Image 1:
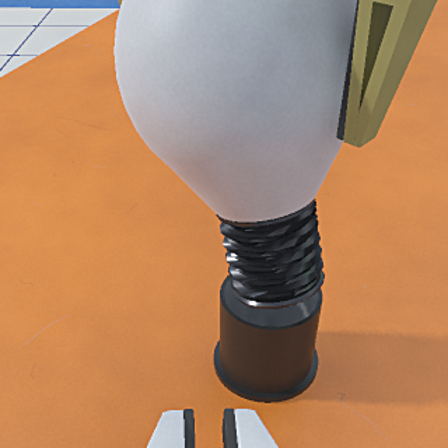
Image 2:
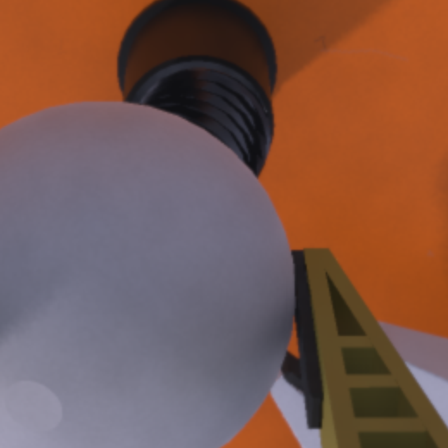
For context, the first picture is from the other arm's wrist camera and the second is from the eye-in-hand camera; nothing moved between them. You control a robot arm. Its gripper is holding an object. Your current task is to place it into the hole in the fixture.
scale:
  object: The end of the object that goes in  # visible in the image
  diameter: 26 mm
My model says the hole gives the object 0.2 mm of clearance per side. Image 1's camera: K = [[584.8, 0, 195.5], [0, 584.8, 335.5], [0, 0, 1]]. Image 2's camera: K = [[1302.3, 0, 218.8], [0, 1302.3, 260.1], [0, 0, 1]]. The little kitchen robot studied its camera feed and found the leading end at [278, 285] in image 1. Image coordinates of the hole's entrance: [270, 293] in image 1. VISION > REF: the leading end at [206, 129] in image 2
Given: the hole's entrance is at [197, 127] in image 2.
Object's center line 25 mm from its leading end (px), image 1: [265, 202]
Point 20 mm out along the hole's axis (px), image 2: [197, 176]
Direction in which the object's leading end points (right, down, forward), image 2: [0.25, -0.49, 0.83]
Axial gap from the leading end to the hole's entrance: 3.3 mm
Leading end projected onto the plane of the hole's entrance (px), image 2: [205, 122]
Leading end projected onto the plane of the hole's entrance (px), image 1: [277, 294]
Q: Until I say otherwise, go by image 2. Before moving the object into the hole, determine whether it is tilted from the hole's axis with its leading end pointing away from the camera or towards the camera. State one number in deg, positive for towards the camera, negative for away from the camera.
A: -0.7
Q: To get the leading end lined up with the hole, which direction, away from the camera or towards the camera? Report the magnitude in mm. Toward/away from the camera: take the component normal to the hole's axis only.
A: 0.9 mm away
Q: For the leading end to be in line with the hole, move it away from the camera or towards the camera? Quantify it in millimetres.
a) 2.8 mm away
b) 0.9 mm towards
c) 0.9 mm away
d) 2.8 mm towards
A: c
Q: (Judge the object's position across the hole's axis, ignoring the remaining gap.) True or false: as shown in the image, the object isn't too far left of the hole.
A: True
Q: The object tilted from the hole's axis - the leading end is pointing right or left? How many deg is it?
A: 15.3° right
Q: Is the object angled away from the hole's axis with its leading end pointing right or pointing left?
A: Right
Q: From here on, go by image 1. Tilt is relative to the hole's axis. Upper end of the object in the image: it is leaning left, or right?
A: left
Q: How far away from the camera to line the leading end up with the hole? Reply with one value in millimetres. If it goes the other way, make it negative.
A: 0.2
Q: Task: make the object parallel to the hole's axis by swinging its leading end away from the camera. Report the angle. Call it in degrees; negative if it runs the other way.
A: 9.6
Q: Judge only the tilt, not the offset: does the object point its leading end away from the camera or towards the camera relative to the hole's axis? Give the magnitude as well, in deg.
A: 9.6° towards
